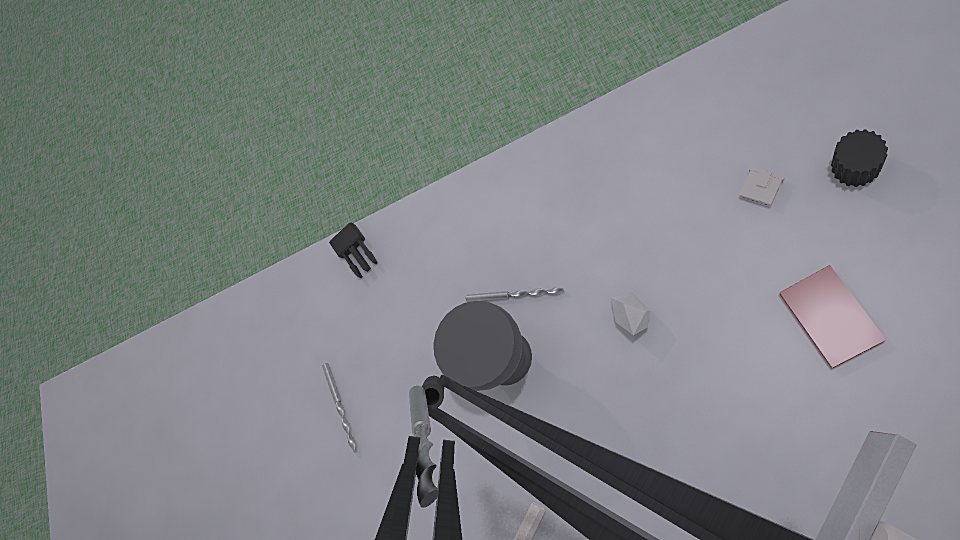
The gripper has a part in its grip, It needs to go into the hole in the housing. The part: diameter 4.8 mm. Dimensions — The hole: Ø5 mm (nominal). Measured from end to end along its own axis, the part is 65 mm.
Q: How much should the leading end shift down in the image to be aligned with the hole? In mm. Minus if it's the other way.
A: 1

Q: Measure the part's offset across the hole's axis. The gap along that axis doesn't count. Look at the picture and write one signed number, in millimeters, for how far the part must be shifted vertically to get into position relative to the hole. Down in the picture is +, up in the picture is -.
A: +1 mm

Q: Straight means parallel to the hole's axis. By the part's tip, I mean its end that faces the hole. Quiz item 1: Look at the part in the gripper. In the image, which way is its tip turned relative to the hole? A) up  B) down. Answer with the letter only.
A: A

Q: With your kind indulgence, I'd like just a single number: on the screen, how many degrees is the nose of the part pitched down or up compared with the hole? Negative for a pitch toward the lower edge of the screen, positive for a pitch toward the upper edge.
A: +14°

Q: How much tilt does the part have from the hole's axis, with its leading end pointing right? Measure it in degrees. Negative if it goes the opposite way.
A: -5

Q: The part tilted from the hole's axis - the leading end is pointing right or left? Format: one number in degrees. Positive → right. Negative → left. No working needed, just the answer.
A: -5
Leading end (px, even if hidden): (417, 392)
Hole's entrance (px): (431, 396)
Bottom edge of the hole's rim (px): (431, 405)
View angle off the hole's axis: 5°
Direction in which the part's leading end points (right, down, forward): [-0.13, -0.15, 0.98]

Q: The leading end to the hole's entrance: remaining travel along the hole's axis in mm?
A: Unclear when looking along the axis: probably 0 to 9 mm. A side view would settle it.
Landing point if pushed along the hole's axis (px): (417, 392)
